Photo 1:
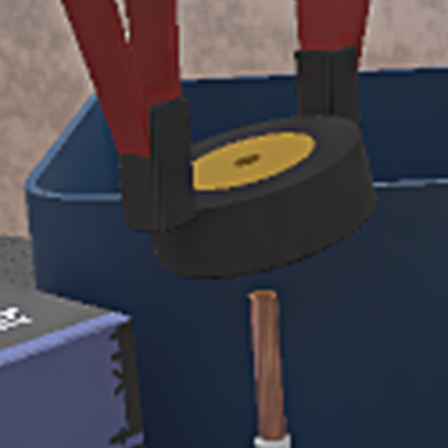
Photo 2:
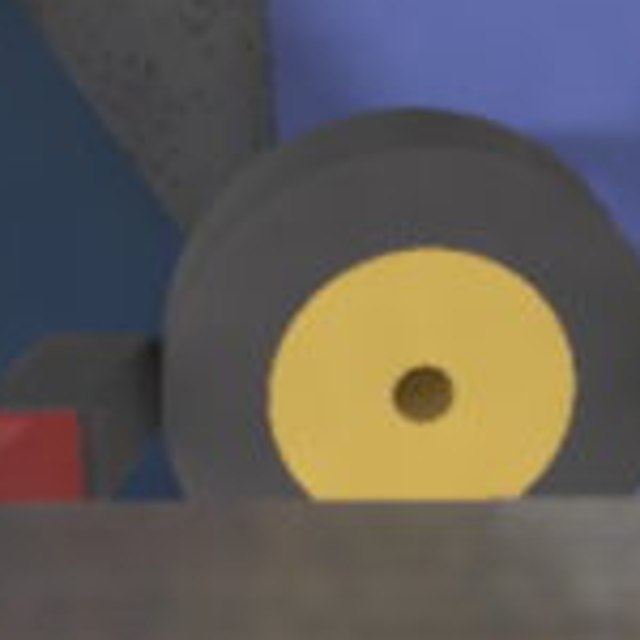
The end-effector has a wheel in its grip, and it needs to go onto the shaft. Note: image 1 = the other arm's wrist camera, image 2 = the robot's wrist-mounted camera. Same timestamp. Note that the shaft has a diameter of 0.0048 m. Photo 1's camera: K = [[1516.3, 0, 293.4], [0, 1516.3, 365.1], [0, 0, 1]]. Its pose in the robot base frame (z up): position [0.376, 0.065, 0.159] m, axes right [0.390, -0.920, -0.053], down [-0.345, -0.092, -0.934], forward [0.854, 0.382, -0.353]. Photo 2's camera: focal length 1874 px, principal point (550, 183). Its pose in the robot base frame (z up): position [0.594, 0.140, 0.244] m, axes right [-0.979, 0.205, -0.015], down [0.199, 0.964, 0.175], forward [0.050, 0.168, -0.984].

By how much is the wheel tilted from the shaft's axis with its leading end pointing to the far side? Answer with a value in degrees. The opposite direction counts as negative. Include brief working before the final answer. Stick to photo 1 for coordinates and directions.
If it were straight, the wheel would be seen about 75° from end-on
It's seen about 70° from end-on
Its tail end leans 75 - 70 = 5° to the near side, so its leading end points to the far side
=> 5
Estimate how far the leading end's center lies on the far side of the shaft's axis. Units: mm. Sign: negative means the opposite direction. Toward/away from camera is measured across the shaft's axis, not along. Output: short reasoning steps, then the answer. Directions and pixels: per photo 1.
Photo 1: leading end at (267, 228), shaft at (263, 292)
Photo 2: leading end at (405, 334), shaft at (486, 275)
Let g be the gap along the axis, d the offset away from photo 1's camera, and s the offset to the right in photo 1
s ≈ 1.4 mm
In photo 1 it looks 11.5 mm out along the axis: 0.95 g + 0.31 d = 11.5
In photo 2 it looks 6.6 mm out along the axis: 0.23 g + 0.74 d - 0.64 s = 6.6
Solving: g = 9.8 mm, d = 7.1 mm
=> 7.1
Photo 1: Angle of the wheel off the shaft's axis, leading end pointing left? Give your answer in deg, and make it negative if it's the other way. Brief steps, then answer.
Leading end at (267, 228)
10 mm back along its center line: (252, 178)
If it were straight, that would be at (263, 174)
The difference has a component of 11.7 px left
At about 5.6 px/mm, that's 11.7 / 5.6 = 2.1 mm
Its tail end leans asin(2.1 / 10) = 12° that way, so its leading end points right
=> -12
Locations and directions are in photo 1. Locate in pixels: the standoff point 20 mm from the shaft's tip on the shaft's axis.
(256, 183)
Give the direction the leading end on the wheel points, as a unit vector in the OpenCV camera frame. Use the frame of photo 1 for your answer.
[0.26, 0.87, 0.43]
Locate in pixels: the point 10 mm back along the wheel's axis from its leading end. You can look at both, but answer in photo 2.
(419, 378)
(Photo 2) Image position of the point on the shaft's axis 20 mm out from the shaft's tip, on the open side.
(474, 329)
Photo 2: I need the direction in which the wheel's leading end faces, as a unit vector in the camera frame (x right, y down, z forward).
[-0.18, -0.28, 0.94]
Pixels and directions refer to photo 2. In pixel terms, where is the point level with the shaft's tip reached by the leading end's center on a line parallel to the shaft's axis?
(415, 307)
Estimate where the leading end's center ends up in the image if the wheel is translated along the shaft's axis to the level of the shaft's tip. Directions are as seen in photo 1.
(270, 280)
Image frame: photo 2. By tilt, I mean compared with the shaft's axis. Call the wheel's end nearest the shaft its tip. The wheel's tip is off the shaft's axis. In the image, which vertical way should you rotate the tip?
Down
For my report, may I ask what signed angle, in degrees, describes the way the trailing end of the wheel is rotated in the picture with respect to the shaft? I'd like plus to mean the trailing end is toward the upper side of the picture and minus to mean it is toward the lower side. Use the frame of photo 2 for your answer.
-7°
